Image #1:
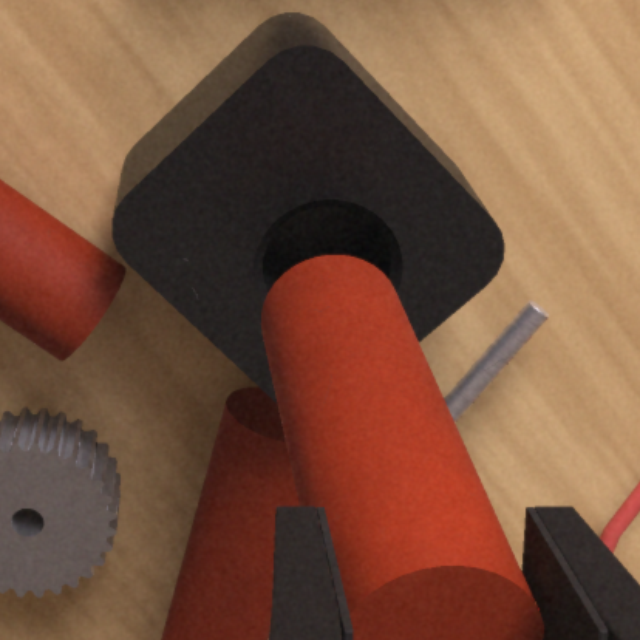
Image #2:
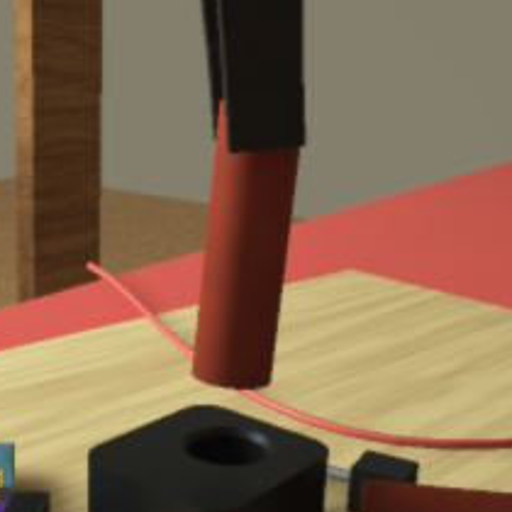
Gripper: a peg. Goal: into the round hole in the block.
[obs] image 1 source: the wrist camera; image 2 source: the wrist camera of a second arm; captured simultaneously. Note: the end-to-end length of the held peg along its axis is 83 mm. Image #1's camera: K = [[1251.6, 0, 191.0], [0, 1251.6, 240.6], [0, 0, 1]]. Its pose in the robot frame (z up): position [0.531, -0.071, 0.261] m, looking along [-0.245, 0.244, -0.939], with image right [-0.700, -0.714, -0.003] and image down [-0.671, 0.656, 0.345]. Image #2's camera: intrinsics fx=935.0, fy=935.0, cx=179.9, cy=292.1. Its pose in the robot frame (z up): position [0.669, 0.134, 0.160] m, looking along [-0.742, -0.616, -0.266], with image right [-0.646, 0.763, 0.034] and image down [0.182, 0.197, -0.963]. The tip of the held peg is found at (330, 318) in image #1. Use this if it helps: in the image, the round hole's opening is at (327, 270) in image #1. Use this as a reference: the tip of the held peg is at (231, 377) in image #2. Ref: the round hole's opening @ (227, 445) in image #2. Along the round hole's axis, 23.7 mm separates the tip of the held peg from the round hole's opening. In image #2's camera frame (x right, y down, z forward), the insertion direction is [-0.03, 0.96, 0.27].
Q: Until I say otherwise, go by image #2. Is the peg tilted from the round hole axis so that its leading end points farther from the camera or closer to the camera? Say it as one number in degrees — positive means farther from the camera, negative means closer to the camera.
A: -4
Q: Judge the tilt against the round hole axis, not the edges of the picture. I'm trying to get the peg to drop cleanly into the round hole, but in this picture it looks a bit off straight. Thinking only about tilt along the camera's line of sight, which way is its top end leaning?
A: Away from the camera
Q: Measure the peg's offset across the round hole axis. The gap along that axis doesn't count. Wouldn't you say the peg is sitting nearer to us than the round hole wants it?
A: Yes
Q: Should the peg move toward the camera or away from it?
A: away
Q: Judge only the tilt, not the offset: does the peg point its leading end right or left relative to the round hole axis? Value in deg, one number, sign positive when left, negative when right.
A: +3
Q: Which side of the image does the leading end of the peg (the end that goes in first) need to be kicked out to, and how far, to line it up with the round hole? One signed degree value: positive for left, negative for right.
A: -3°
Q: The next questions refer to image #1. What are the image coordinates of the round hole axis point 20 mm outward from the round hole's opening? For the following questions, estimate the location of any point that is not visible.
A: (338, 311)
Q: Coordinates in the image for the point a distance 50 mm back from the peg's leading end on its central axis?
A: (385, 484)
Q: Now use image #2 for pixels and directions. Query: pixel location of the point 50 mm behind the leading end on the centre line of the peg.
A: (249, 216)
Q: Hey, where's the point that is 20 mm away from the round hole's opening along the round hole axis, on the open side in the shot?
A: (230, 386)
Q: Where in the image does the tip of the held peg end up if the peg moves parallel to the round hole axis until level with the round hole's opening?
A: (227, 448)
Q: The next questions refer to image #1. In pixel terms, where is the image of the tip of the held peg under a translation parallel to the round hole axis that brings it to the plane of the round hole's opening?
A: (318, 268)
